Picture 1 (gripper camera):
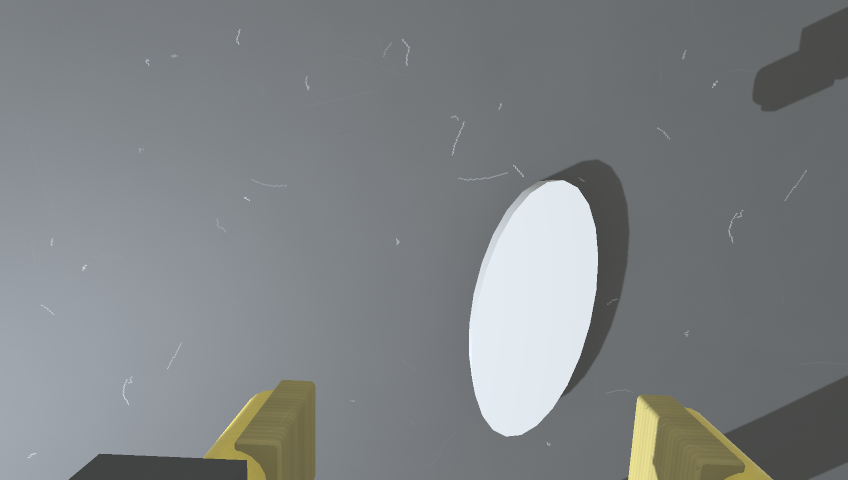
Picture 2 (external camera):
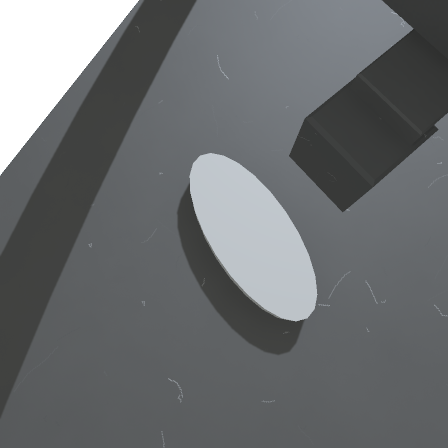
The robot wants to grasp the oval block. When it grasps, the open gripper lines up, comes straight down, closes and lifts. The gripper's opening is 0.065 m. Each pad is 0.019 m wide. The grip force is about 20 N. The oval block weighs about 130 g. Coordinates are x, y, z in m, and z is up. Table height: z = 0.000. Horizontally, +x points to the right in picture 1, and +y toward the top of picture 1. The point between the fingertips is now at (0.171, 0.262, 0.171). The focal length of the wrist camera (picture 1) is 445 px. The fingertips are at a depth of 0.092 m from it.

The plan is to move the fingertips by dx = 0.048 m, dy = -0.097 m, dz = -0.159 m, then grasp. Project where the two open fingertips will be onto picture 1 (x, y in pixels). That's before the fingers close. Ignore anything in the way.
(472, 430) and (583, 435)

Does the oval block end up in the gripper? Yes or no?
No
